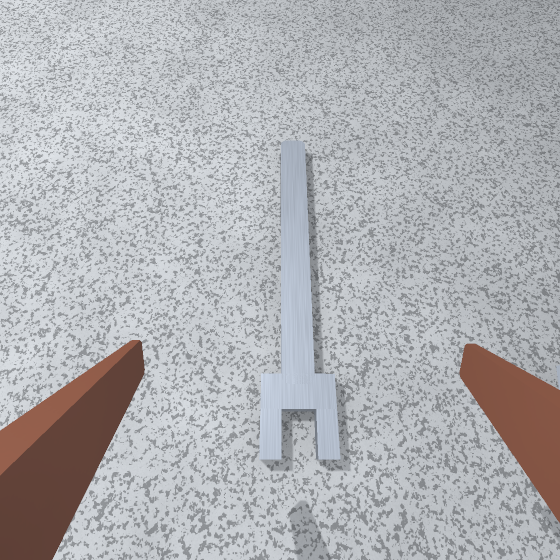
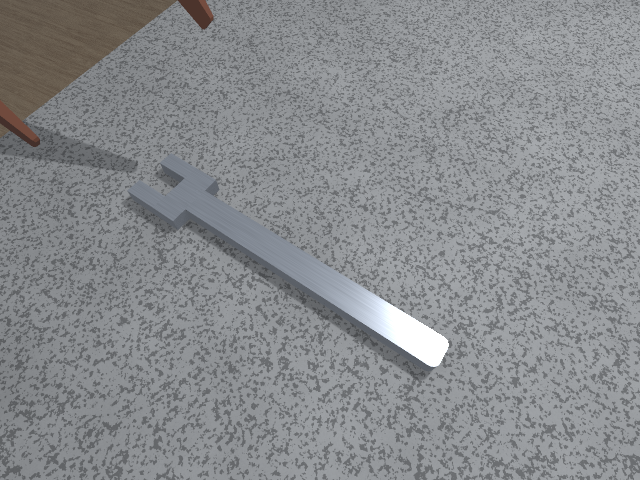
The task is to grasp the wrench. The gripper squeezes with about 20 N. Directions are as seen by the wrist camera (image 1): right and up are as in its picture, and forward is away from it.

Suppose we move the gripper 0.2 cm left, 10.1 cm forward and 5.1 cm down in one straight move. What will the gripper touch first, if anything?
The table

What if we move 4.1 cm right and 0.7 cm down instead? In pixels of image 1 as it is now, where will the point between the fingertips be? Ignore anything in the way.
[429, 378]

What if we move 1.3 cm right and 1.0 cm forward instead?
[337, 351]

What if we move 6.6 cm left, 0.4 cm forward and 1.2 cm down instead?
[109, 390]

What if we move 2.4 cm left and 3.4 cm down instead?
[229, 462]

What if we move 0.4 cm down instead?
[303, 368]

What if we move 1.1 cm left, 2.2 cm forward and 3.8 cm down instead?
[272, 444]

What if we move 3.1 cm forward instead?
[298, 341]
